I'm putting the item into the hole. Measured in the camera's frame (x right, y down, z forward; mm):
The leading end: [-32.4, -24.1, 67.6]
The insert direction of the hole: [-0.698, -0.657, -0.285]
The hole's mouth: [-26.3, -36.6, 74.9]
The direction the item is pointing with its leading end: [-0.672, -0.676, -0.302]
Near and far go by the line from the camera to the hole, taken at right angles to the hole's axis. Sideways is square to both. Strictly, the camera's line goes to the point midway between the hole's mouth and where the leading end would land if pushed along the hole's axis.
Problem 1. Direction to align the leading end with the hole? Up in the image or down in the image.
Up
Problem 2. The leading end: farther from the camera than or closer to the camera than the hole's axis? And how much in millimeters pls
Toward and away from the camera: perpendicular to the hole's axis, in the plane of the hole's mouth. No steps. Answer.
8 mm closer
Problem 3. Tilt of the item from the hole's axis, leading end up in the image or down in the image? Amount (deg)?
2° up
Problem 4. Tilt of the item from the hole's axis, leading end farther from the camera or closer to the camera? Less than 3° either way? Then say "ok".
ok
